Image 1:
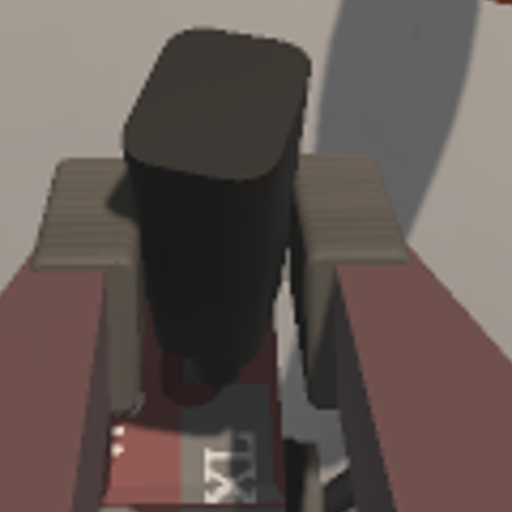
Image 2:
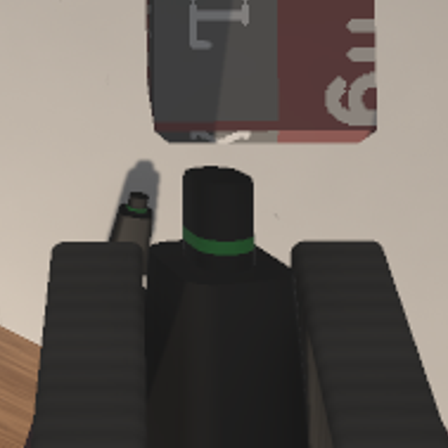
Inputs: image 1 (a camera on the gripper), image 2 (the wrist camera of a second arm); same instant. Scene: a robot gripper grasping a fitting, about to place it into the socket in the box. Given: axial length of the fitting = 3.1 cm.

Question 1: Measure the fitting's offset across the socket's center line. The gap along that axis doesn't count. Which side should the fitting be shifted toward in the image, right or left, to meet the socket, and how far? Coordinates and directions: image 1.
Left, 3 mm
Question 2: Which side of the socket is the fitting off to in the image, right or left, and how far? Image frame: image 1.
Right, 3 mm
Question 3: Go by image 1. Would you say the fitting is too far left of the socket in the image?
No
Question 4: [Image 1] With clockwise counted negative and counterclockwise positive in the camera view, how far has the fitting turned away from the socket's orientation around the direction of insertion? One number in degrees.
-16.5°
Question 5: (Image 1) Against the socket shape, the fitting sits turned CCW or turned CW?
CW
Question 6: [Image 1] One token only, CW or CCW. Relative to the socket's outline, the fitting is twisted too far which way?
CW
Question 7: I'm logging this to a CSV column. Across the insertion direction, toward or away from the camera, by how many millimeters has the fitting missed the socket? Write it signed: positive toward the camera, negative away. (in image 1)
2
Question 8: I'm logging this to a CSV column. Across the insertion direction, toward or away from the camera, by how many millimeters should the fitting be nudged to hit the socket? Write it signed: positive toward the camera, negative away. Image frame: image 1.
-2
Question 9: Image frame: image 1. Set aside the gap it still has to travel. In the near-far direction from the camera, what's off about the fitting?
It's too near the camera.
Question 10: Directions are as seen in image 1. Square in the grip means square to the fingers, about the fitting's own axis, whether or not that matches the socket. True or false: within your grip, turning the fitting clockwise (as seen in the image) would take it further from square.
True
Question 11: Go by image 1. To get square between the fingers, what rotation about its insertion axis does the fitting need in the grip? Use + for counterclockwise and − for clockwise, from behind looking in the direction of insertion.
17.0°
